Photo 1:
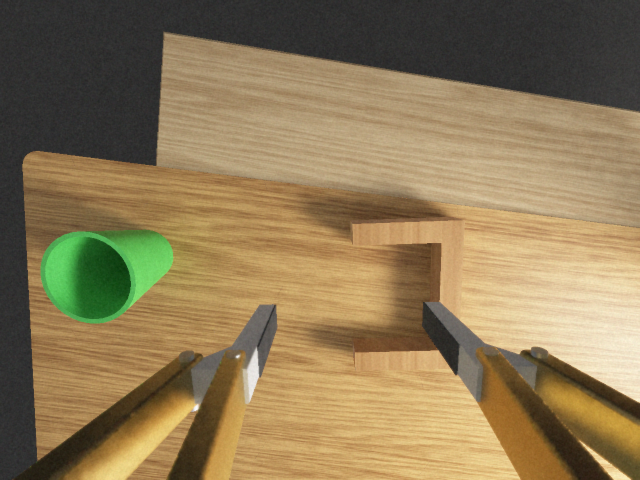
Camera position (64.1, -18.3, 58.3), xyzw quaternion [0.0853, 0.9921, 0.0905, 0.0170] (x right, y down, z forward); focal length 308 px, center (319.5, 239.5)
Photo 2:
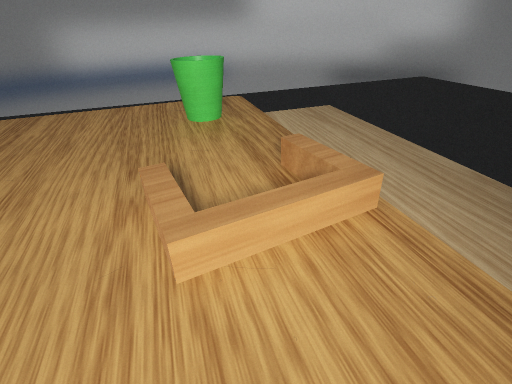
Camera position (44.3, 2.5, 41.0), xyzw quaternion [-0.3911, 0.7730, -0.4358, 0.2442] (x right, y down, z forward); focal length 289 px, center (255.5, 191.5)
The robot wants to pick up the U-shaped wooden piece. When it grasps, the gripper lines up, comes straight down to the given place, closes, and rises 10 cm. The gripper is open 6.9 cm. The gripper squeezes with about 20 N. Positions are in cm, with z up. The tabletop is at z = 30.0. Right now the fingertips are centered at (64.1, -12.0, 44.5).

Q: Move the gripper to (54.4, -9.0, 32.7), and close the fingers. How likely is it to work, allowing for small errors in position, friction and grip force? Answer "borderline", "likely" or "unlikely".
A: borderline

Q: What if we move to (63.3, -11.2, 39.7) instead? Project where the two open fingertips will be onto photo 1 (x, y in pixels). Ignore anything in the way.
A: (303, 294) and (413, 292)

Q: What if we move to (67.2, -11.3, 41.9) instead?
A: (232, 316) and (354, 314)

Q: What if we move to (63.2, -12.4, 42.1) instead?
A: (298, 289) and (424, 287)

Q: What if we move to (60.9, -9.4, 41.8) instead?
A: (348, 330) and (469, 328)
